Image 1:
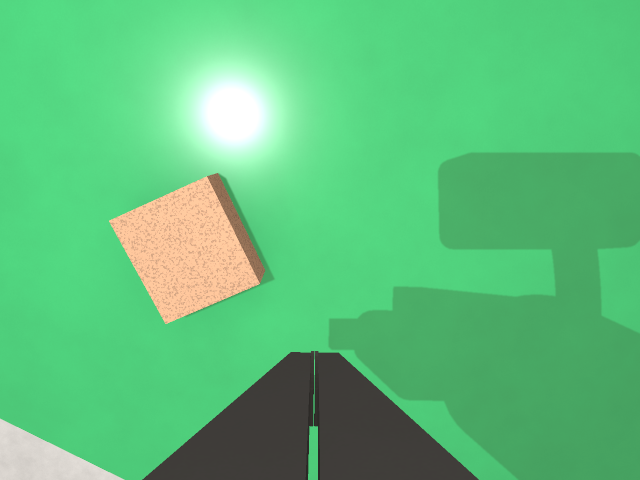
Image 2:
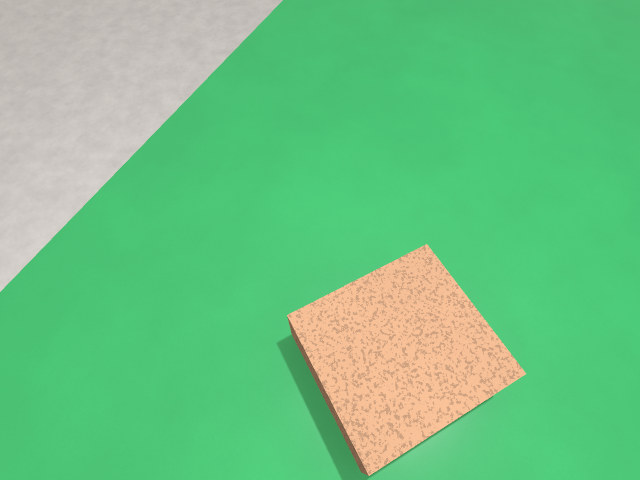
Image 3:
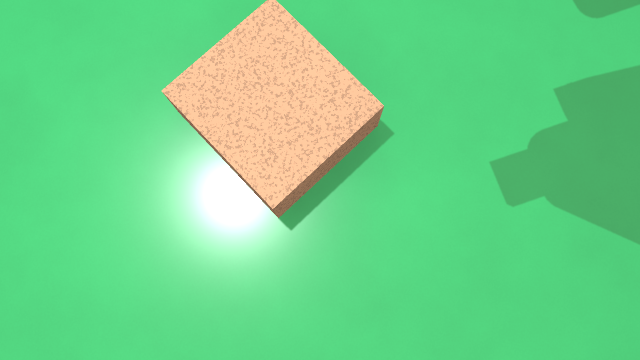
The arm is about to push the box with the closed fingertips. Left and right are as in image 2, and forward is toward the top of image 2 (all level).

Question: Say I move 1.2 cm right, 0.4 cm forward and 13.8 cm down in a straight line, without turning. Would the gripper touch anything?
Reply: No
